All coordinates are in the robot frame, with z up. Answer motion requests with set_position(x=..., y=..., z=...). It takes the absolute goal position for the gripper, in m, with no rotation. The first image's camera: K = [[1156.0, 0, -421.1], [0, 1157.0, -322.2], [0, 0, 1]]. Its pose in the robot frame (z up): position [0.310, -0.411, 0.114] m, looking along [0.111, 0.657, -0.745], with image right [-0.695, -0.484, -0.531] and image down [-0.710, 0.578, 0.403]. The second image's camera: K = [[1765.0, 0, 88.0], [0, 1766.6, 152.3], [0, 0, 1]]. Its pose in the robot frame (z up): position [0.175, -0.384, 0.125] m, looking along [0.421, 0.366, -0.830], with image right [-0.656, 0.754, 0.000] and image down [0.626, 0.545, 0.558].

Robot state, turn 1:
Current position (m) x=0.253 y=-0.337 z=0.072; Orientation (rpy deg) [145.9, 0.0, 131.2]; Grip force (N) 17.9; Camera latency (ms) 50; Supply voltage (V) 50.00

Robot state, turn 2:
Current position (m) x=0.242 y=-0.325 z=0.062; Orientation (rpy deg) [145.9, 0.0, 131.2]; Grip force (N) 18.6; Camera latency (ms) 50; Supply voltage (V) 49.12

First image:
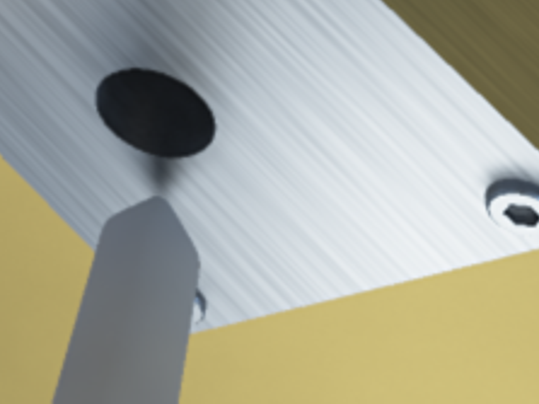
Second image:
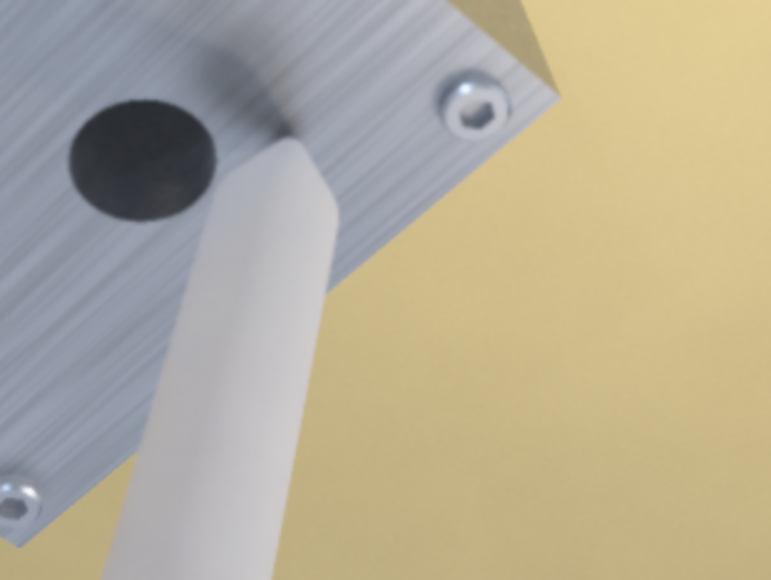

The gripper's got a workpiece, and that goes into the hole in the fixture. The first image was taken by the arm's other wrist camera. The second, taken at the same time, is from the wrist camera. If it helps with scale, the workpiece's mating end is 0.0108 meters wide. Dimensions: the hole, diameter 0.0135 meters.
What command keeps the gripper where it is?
set_position(x=0.242, y=-0.325, z=0.062)

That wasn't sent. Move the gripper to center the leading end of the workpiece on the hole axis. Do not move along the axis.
set_position(x=0.252, y=-0.333, z=0.062)
